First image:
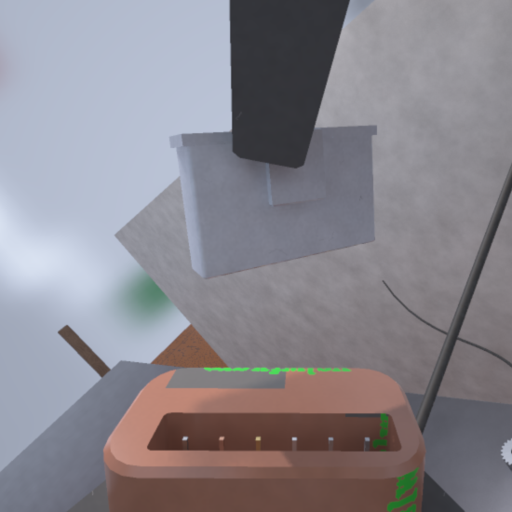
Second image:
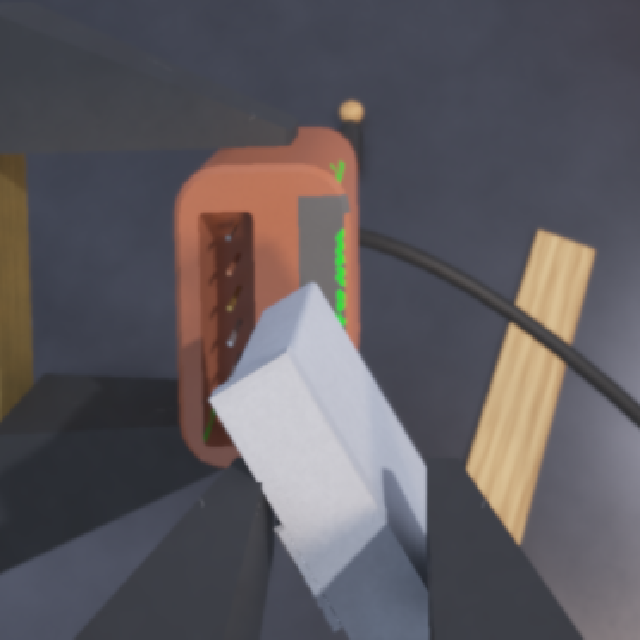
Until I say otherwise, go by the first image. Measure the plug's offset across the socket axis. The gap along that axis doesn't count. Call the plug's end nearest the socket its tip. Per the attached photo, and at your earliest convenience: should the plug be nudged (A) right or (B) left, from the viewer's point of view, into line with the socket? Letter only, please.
B

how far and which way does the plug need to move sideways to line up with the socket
2.8 mm left

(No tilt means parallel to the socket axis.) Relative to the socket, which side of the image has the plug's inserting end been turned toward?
Right

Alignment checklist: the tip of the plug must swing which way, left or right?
left

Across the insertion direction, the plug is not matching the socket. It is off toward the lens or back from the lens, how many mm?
Back from the lens, 22.7 mm.

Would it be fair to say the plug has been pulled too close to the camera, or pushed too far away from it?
pushed
